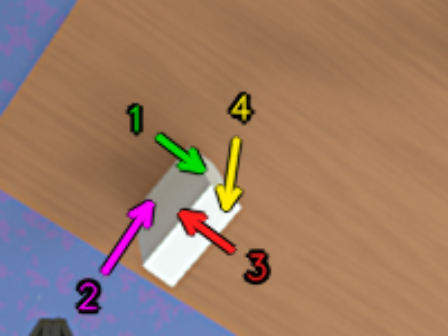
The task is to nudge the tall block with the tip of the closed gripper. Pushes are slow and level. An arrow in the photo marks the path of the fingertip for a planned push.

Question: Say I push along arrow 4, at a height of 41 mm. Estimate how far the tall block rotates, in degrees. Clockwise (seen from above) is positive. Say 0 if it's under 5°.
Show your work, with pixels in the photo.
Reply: The push goes from (236, 140) to (226, 207).
In the photo, it goes mostly down.
The center of mass is at (181, 210). Projected to the push's height, it's at (184, 218).
The push's line passes right of the center of mass.
Pushing down, right of the center of mass, turns it clockwise.
Answer: 19
